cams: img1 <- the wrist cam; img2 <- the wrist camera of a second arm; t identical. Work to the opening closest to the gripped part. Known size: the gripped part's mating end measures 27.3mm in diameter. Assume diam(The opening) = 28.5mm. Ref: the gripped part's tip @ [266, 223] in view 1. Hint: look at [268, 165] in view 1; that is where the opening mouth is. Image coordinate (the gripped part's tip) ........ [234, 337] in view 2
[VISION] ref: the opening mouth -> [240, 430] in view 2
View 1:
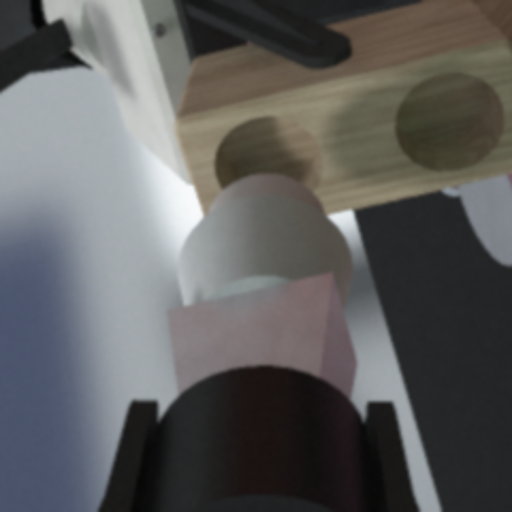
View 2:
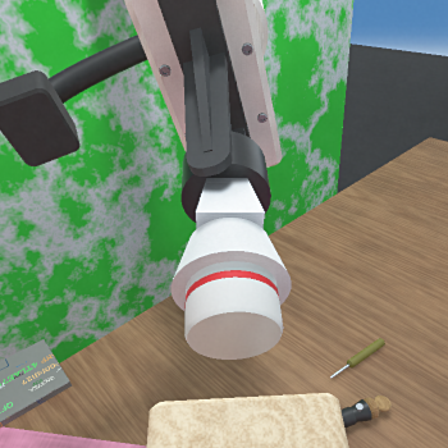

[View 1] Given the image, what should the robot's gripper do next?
It's lined up and straight, so push it straight in.
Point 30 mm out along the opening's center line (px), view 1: [266, 237]
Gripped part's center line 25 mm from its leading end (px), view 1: [265, 302]
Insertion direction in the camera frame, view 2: [0.08, 0.78, -0.63]
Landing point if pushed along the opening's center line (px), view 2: [240, 430]
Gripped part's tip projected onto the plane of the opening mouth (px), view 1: [268, 166]
